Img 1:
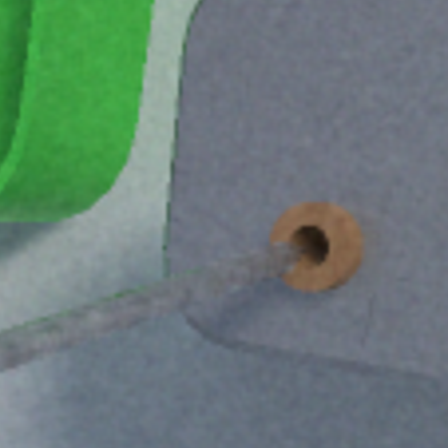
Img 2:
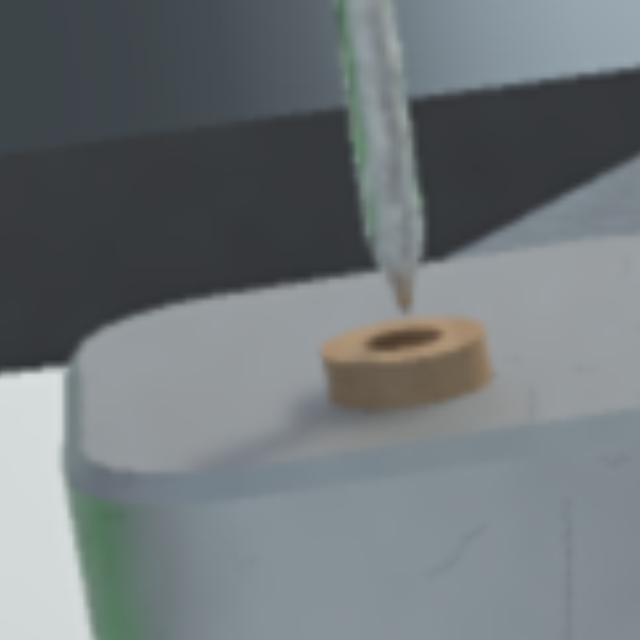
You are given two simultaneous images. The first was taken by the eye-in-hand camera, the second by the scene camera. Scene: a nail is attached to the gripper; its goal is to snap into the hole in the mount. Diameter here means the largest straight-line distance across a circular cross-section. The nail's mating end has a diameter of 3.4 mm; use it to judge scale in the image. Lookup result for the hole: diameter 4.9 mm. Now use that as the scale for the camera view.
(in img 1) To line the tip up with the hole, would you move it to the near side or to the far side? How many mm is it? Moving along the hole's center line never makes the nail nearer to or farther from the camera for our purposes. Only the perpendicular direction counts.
far side, 0.4 mm

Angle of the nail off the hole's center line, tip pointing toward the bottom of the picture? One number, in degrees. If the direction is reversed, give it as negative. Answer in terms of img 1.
-9

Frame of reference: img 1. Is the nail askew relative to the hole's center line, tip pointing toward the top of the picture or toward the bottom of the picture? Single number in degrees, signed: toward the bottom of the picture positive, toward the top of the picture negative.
-9

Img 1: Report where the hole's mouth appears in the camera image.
x=309, y=247

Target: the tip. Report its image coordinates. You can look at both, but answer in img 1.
x=304, y=249

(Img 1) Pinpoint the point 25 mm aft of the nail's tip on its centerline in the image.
x=183, y=290

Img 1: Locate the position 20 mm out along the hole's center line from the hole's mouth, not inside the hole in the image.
x=212, y=249

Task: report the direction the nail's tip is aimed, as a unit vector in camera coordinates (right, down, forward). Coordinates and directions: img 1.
[0.67, -0.15, 0.73]

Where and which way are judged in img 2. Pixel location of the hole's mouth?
x=402, y=339

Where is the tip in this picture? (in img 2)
x=405, y=311

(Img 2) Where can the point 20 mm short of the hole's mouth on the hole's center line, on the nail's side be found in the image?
x=347, y=15

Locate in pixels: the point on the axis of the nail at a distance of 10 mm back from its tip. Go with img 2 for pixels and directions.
x=384, y=156

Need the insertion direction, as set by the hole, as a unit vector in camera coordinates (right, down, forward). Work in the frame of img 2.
[0.18, 0.98, 0.09]

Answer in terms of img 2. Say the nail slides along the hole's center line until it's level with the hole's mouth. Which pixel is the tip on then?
x=410, y=338

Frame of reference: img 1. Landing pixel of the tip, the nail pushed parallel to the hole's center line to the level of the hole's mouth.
x=312, y=249

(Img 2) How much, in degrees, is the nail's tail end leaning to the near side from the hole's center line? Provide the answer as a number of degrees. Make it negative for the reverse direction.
+8

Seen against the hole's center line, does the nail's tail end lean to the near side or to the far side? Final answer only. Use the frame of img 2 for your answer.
near side
